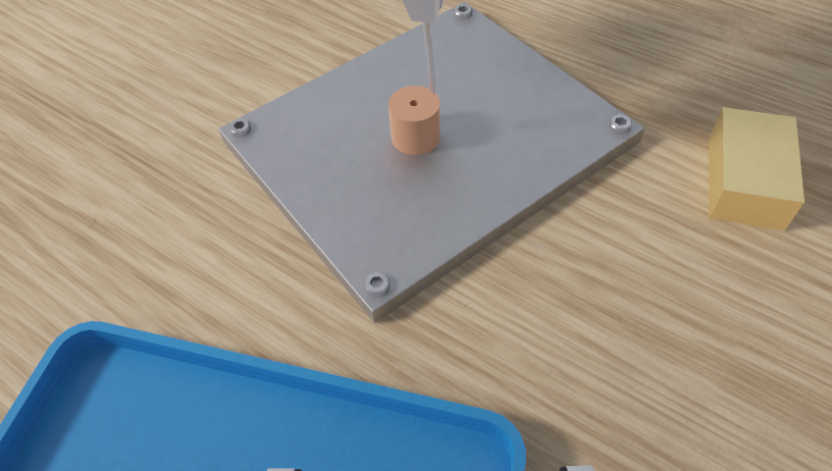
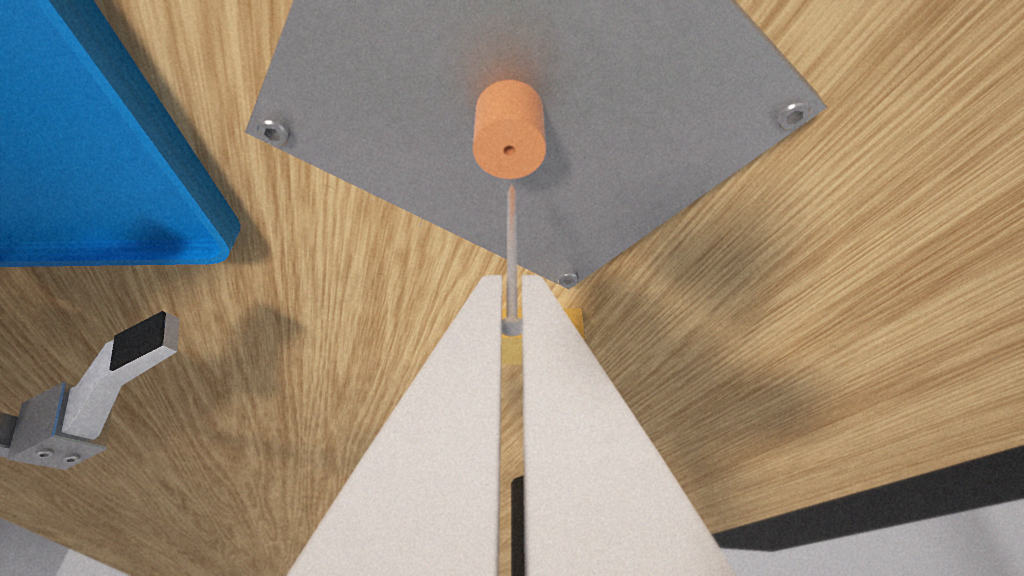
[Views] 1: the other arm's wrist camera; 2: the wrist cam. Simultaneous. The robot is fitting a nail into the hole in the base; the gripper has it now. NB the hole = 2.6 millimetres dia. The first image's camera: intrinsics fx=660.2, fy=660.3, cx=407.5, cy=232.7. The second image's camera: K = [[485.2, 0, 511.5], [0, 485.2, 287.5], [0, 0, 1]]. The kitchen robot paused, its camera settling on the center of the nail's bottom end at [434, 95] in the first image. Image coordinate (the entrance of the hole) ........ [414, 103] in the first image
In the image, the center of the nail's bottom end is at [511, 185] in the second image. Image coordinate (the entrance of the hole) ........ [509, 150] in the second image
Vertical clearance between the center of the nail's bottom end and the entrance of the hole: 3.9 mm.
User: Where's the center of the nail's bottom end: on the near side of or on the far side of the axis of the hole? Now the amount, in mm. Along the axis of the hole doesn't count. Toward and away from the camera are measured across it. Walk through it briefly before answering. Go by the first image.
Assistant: The first image: tip at [434, 95], hole at [414, 103]
The second image: tip at [511, 185], hole at [509, 150]
Let g be the gap along the axis, d the offset away from the first image's camera, and s the offset to the right in the first image
s ≈ 6.0 mm
In the first image it looks 2.0 mm out along the axis: 0.74 g + 0.68 d - 0.01 s = 2.0
In the second image it looks 0.6 mm across the axis (right is positive): 0.96 d + 0.29 s = 0.6
Solving: g = 3.9 mm, d = -1.2 mm
Final answer: Near side, 1.2 mm

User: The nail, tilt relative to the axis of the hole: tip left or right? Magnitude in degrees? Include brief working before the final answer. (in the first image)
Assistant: Tip at [434, 95]
20 mm back along its center line: [427, 37]
If it were straight, that would be at [432, 38]
The difference has a component of 5.2 px left
At about 3.76 px/mm, that's 5.2 / 3.76 = 1.4 mm
Its tail end leans asin(1.4 / 20) = 4° that way, so its tip points right
Final answer: Right, 4 deg

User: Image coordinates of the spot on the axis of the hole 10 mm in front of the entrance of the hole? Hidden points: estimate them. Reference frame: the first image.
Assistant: [412, 76]

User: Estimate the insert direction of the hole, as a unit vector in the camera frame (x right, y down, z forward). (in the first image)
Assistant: [0.05, 0.59, 0.81]

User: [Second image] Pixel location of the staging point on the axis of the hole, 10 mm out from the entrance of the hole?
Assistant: [509, 182]

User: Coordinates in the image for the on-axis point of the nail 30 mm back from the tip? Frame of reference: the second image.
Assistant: [511, 290]

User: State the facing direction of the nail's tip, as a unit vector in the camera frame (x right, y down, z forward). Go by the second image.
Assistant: [0.00, -0.75, 0.66]

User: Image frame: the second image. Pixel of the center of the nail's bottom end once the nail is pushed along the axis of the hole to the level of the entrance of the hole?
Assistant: [511, 173]

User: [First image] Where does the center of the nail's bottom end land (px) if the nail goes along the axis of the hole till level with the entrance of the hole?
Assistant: [434, 105]
